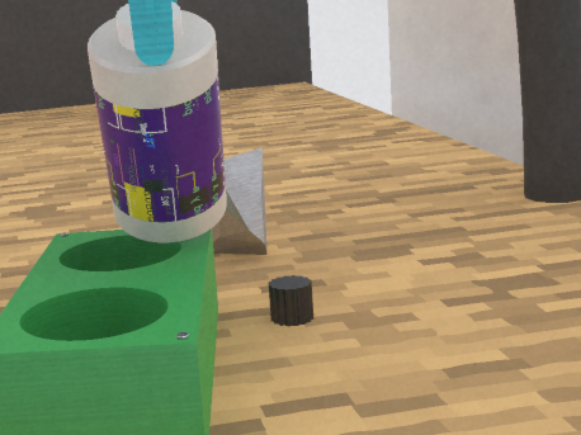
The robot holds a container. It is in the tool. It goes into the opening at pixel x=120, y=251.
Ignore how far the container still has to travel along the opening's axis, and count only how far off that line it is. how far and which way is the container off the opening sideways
28.3 mm right

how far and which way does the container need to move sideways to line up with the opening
28.3 mm left

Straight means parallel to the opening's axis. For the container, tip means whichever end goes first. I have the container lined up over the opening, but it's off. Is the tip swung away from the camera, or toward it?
Away from the camera.

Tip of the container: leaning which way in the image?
Right

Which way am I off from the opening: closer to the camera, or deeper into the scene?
Deeper into the scene.

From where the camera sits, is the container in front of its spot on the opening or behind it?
behind

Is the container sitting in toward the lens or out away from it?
out
